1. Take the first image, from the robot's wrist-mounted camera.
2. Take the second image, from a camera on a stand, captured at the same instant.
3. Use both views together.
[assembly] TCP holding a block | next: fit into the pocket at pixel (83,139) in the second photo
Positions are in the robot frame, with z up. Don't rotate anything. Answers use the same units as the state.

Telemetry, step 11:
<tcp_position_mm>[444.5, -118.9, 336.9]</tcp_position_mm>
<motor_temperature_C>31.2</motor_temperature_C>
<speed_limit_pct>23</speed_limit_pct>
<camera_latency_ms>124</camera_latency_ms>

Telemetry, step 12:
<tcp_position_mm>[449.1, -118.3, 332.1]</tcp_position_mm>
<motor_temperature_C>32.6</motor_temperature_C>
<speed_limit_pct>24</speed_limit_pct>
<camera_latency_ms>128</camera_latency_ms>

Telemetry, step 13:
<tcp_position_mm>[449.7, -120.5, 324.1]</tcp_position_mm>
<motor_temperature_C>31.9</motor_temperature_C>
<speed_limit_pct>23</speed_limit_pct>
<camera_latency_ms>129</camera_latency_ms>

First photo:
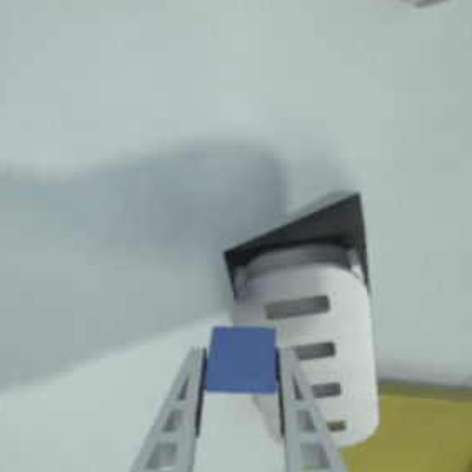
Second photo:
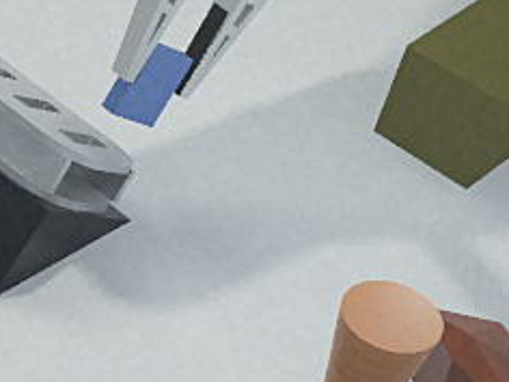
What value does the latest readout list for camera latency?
129 ms
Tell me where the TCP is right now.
[449.7, -120.5, 324.1]
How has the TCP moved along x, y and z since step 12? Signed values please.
[0.6, -2.2, -8.0]
